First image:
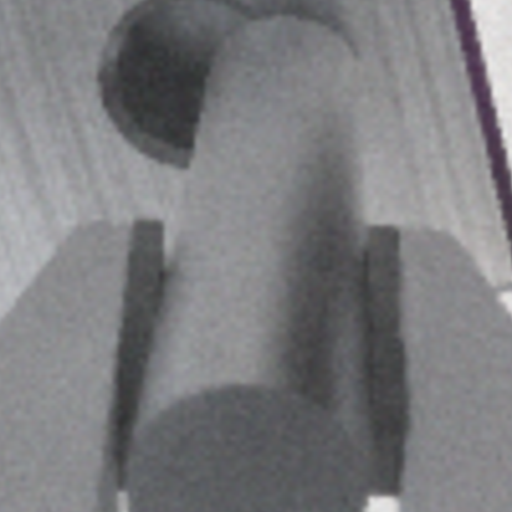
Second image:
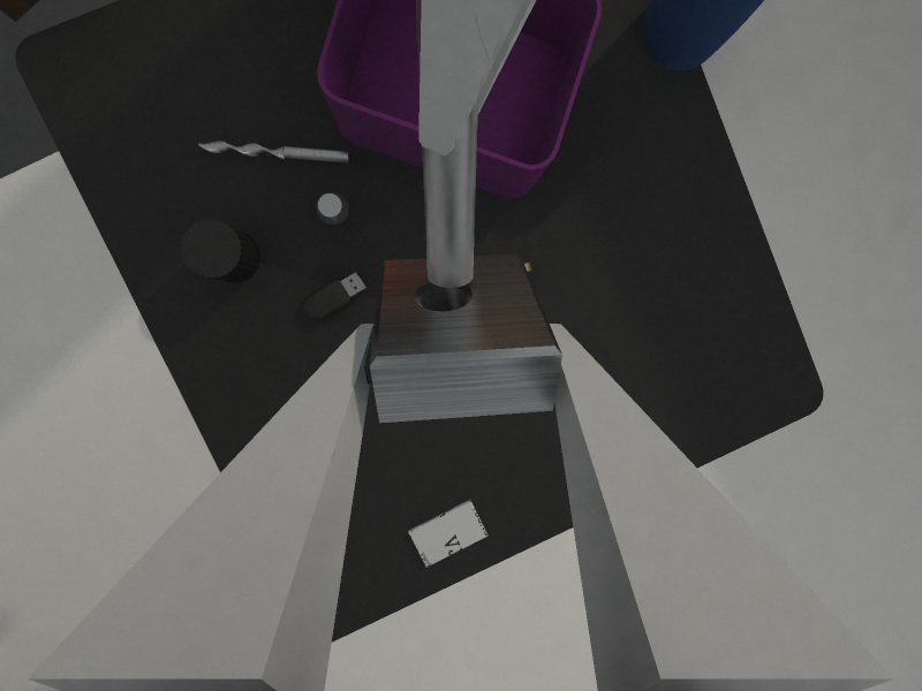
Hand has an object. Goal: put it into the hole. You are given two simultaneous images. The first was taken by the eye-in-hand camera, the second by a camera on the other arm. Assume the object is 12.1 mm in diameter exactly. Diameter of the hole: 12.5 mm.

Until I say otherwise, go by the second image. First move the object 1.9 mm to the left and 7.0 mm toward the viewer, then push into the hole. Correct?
Yes. It's already straight, so go ahead.
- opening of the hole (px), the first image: (193, 79)
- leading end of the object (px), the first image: (285, 91)
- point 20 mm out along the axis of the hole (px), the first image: (174, 167)
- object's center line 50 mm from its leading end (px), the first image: (256, 387)
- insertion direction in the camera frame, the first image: [0.04, -0.40, 0.91]
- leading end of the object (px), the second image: (450, 275)
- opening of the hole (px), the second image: (443, 295)
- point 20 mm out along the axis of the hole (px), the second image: (440, 219)
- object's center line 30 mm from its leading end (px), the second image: (449, 158)
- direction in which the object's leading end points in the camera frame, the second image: [-0.01, 0.78, 0.63]
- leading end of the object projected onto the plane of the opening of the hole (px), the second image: (450, 281)
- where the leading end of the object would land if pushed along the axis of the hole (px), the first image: (285, 85)
